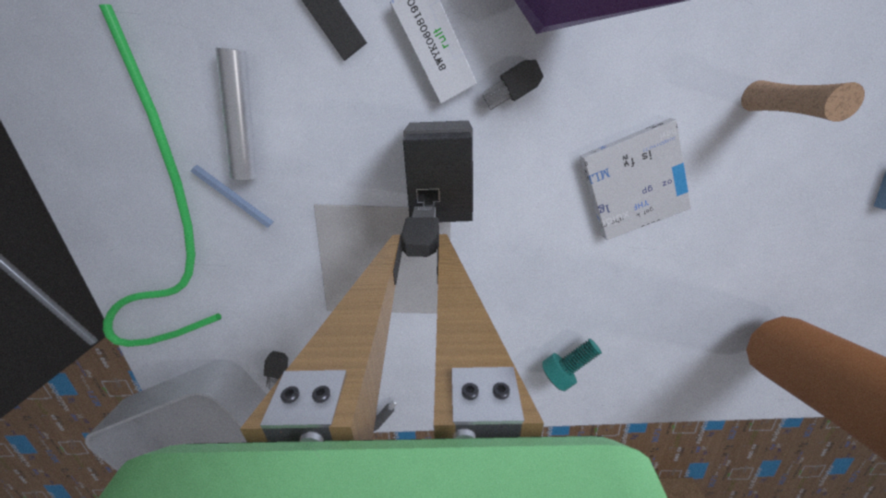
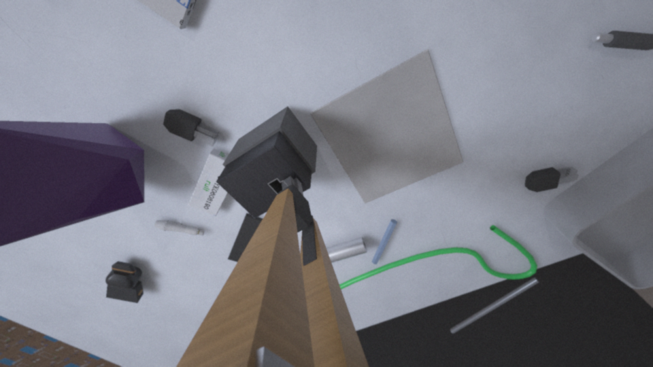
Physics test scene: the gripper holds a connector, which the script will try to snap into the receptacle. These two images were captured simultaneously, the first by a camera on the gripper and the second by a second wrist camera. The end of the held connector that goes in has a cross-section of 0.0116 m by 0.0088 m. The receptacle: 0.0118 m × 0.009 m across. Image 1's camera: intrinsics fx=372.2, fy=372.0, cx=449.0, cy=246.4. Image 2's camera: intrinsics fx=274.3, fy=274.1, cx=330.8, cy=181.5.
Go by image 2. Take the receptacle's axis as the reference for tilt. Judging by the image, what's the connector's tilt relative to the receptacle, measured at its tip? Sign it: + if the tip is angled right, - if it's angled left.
-9°
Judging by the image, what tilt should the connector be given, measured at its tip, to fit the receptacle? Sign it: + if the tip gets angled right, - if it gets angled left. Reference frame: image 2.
9°
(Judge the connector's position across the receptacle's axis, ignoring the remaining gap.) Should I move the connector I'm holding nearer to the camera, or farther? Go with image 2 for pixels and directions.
I should move it farther.
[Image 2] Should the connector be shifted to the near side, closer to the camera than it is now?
No
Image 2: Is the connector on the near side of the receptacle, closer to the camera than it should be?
Yes
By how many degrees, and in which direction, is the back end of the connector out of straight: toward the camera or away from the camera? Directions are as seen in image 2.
5°, toward the camera
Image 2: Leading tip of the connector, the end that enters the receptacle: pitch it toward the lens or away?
Toward the lens
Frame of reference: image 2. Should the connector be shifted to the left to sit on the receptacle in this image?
Yes
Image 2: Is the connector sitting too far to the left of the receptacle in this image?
No
